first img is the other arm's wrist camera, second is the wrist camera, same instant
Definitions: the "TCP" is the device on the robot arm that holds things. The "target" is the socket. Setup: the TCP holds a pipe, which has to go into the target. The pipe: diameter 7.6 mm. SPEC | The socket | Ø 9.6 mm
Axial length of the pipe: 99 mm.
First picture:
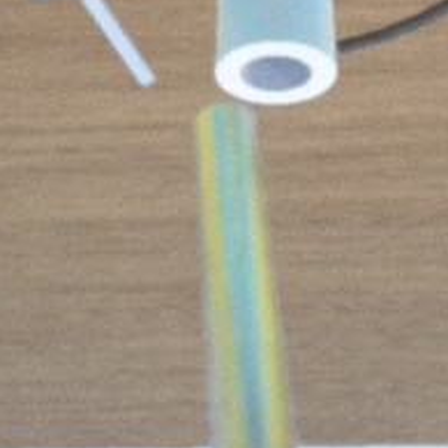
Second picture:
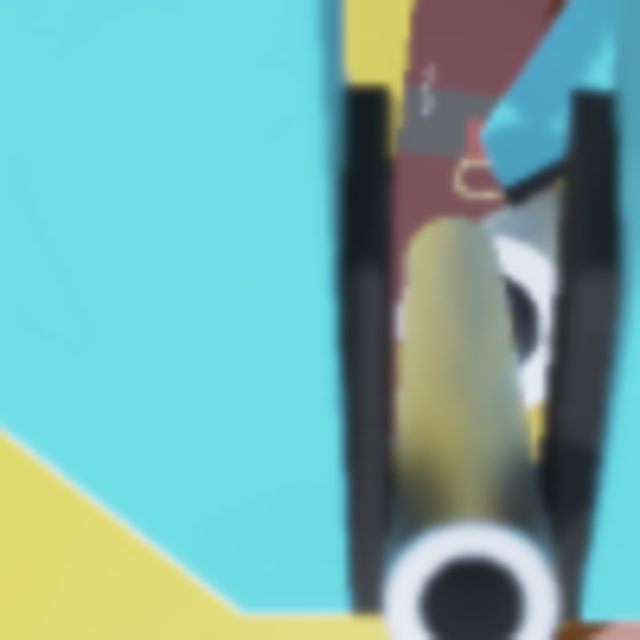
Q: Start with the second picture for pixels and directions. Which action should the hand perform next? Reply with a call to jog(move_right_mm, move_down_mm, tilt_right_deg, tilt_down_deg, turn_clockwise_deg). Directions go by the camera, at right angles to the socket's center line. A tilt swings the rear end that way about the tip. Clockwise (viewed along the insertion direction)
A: jog(0.9, 6.7, -15, 1, 0)
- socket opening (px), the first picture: (275, 74)
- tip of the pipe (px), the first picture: (224, 123)
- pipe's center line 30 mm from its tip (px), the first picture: (247, 372)
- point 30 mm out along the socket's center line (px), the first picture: (277, 321)
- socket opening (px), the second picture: (487, 325)
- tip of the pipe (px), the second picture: (453, 263)
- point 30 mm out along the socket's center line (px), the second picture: (391, 401)
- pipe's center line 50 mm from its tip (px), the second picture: (460, 382)
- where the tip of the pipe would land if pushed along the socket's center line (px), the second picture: (477, 247)
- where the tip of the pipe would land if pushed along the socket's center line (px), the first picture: (226, 63)
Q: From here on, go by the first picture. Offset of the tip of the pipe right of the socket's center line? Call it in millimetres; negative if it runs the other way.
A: -6.3
